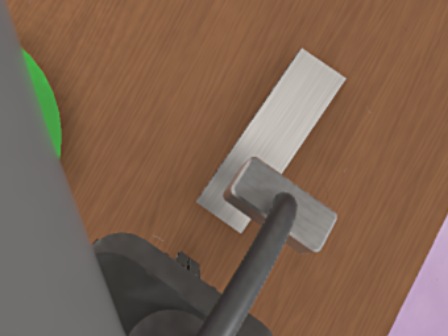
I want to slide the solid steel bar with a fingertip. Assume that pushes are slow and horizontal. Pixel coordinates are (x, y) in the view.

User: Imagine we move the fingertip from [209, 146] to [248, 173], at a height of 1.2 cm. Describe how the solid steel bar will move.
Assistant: It slides, and turns counterclockwise by about 20° (seen from above).
